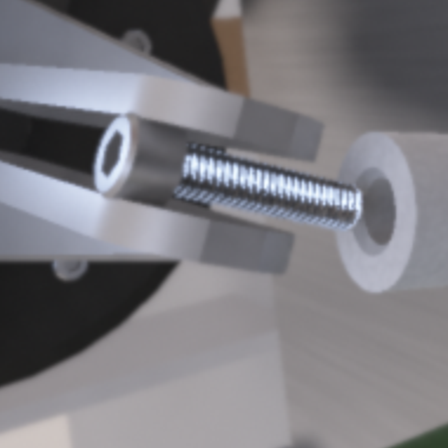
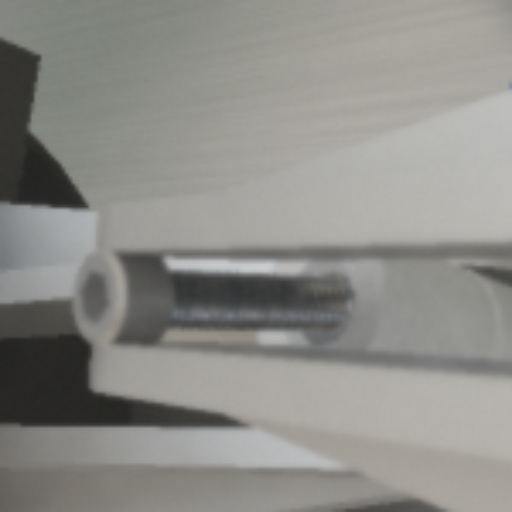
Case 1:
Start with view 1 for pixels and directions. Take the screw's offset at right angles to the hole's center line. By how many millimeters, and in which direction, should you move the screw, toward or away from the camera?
2 mm toward the camera

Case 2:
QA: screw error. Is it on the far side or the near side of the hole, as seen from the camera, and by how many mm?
Far side, 2 mm

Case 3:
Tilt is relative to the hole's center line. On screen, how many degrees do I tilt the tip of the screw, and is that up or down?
13°, up

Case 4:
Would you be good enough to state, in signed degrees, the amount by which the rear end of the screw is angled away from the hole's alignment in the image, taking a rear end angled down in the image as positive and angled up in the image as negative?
-13°

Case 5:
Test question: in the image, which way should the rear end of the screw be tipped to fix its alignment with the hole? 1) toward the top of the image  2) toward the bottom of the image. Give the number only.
2

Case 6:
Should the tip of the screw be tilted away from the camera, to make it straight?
No

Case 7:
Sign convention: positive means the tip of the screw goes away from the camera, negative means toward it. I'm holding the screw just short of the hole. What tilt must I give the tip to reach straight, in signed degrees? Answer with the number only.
-4
